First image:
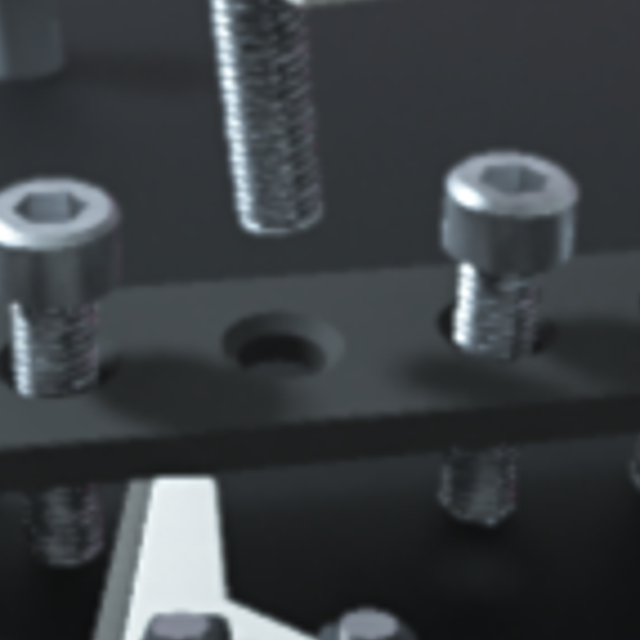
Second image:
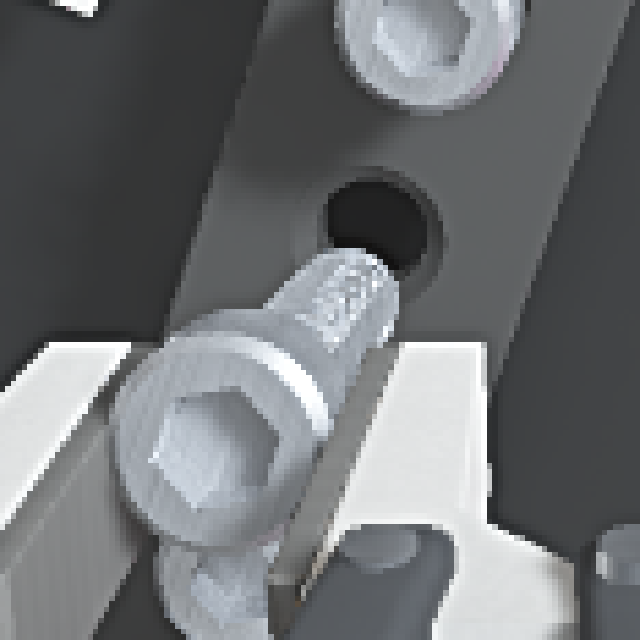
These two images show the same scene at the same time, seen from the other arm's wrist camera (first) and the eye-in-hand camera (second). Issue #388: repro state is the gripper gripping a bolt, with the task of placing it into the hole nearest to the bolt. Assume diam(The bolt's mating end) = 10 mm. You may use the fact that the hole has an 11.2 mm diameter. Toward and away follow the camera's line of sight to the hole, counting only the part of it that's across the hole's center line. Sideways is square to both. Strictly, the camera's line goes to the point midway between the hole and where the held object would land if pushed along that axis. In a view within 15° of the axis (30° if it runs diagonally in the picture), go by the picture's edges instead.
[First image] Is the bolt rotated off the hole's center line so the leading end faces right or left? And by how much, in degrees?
right, 7.2 deg
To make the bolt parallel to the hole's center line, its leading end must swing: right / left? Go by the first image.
left
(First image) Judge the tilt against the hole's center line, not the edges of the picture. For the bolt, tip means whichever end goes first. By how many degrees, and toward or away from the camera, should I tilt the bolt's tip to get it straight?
3.9 degrees, toward the camera.
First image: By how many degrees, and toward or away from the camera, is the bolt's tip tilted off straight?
3.9 degrees, away from the camera.
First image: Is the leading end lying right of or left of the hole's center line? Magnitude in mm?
left, 0.6 mm
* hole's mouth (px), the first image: (282, 343)
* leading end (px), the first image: (282, 214)
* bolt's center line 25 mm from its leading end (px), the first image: (260, 20)
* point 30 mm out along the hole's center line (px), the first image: (291, 120)
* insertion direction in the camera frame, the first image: [-0.03, 0.88, 0.48]
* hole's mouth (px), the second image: (368, 239)
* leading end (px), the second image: (346, 300)
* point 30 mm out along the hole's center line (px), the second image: (304, 352)
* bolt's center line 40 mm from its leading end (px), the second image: (244, 416)
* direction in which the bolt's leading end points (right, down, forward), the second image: [-0.01, -0.07, 1.00]
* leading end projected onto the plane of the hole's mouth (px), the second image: (380, 239)
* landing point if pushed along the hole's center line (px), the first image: (277, 339)
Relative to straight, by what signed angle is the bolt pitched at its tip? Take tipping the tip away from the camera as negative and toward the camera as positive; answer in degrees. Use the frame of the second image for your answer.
-7.3°
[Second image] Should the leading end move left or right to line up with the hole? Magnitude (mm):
left, 1.0 mm
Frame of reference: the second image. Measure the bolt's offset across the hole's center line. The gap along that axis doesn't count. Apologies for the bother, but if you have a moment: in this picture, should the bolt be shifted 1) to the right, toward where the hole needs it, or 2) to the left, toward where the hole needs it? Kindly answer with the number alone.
2
